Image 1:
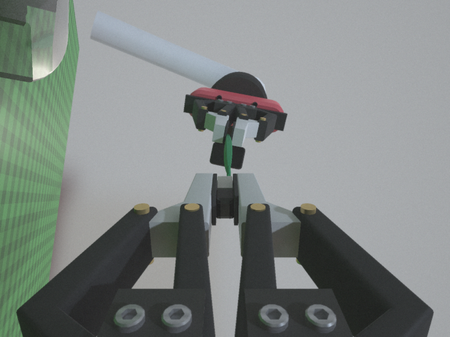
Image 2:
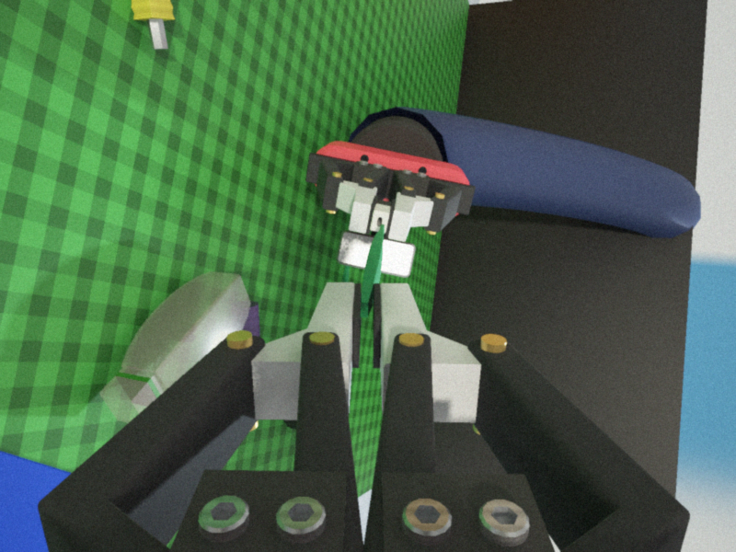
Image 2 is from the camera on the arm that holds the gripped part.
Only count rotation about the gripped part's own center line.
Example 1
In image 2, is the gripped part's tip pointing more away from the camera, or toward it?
Away
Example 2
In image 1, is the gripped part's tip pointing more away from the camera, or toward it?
Toward
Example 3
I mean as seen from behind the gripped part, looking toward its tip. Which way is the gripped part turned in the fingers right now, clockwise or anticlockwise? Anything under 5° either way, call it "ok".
ok
